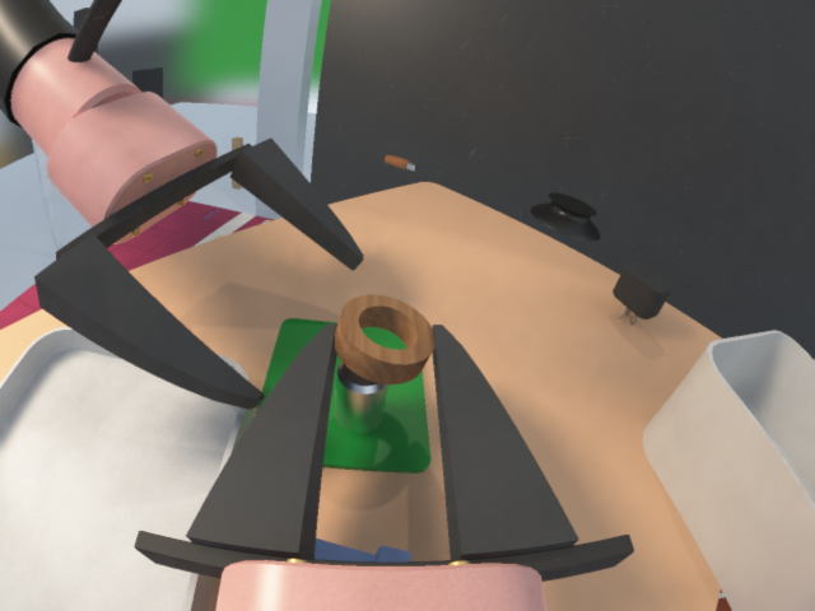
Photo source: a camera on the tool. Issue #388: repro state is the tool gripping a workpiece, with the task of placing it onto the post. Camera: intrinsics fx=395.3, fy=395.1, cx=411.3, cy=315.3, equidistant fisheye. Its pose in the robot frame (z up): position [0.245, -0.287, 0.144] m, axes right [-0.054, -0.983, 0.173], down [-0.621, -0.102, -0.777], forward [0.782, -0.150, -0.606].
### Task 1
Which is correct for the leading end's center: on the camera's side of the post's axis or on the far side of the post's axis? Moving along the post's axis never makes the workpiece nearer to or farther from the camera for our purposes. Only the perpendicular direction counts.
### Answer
Far side
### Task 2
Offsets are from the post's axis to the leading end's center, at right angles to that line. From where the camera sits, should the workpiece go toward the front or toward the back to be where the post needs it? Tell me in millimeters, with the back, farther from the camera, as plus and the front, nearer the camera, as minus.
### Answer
-10 mm
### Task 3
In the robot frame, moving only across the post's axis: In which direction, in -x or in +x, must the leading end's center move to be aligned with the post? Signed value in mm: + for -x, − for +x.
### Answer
10
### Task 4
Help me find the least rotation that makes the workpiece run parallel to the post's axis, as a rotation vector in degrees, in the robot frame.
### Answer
[-10, 1, 0]
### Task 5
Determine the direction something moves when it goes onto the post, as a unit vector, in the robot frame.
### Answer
[0.00, 0.00, -1.00]
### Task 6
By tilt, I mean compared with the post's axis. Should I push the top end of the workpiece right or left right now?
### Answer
Left
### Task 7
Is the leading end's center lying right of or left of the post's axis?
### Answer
Right
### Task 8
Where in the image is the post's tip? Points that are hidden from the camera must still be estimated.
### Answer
(364, 369)
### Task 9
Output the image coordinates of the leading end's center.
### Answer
(380, 347)
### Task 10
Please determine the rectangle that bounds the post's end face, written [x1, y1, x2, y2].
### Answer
[342, 354, 385, 386]
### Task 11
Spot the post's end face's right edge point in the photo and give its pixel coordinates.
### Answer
(385, 373)
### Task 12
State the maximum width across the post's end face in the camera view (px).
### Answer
44 px
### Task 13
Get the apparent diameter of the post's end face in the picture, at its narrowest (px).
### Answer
31 px
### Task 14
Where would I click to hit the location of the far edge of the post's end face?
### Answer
(366, 354)
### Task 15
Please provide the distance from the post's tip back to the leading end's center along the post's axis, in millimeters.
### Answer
3 mm
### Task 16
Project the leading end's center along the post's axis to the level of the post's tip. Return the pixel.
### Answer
(379, 353)
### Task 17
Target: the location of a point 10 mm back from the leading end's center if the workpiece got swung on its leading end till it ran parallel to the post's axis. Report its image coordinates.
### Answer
(383, 329)
